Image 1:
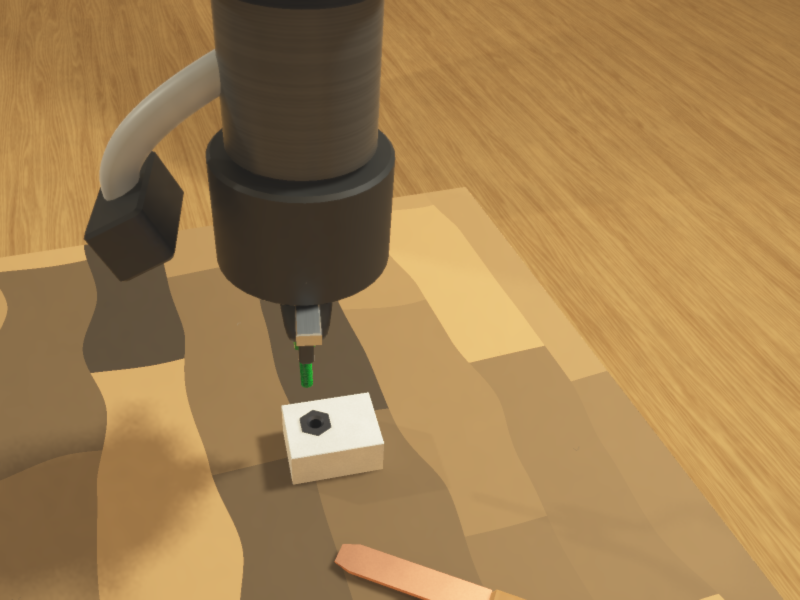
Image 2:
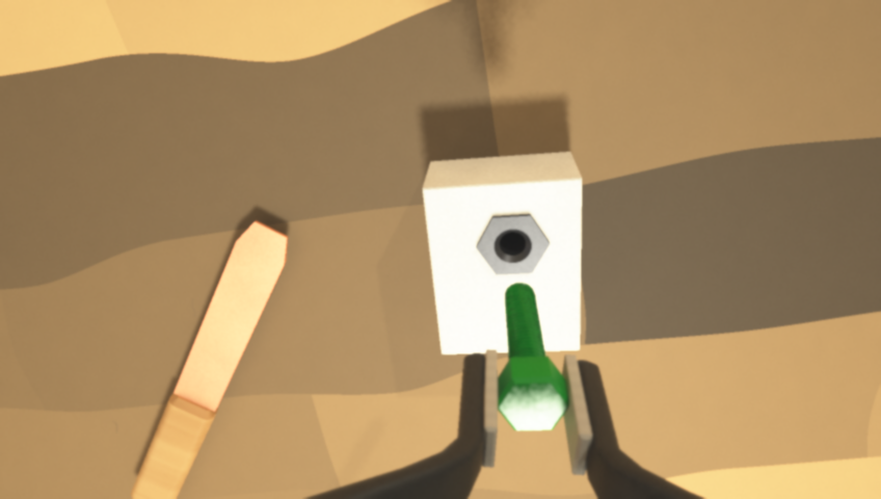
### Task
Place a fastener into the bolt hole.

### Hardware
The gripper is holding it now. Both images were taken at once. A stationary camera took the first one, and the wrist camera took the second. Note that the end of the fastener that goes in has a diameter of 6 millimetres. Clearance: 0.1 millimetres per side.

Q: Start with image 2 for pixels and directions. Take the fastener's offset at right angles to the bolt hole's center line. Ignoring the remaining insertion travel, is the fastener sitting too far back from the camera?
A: No.
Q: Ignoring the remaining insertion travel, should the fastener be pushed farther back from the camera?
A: Yes.
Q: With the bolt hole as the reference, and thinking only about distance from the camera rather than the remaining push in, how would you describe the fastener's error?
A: Closer to the camera than the target
